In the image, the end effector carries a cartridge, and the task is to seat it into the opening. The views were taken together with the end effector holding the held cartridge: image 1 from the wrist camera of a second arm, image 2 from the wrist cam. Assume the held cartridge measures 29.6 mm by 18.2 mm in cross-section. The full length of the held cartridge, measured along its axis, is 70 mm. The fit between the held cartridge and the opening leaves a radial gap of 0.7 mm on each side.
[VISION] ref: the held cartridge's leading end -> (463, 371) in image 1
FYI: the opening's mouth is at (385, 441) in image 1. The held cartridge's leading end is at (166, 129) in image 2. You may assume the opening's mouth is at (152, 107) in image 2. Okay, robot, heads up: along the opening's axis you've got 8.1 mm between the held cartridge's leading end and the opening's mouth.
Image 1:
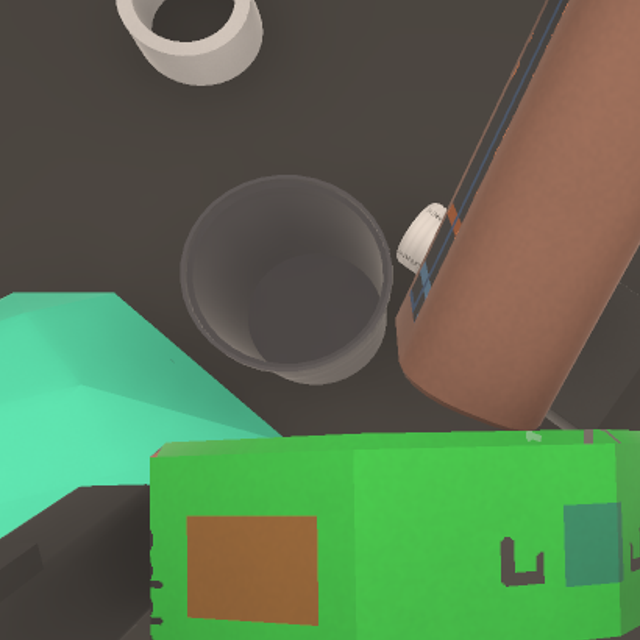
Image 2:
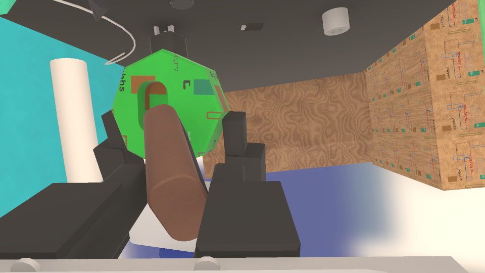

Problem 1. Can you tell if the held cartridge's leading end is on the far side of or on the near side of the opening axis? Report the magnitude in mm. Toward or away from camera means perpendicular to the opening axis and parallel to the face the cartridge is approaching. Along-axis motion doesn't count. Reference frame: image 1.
near side, 13.8 mm

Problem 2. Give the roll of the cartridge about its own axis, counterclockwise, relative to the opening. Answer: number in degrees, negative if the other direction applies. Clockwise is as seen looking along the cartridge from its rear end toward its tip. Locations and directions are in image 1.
21

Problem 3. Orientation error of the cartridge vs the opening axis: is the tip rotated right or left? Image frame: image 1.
left

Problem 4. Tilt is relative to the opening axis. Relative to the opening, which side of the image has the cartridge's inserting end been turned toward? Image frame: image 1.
Left

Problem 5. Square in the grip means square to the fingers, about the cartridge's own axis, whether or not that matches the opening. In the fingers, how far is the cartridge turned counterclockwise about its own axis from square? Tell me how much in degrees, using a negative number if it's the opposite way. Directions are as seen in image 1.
18

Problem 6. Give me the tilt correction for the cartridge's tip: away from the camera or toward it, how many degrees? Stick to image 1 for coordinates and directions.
Toward the camera, 27°

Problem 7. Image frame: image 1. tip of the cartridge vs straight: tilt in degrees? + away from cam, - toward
+27°

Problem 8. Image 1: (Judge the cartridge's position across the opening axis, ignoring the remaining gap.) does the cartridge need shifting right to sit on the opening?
no

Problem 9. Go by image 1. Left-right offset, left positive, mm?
-10.1 mm

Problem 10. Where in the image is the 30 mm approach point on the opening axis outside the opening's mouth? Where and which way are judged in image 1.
(381, 226)

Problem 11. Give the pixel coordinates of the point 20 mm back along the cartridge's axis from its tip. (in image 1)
(536, 227)

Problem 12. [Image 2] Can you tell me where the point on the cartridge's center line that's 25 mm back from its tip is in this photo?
(171, 150)

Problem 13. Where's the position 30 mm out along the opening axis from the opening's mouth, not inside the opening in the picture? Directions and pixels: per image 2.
(120, 108)

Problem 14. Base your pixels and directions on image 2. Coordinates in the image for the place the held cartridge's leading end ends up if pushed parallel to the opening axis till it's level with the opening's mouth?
(173, 127)

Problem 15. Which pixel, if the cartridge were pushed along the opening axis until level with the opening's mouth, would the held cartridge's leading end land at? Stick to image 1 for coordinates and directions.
(464, 436)
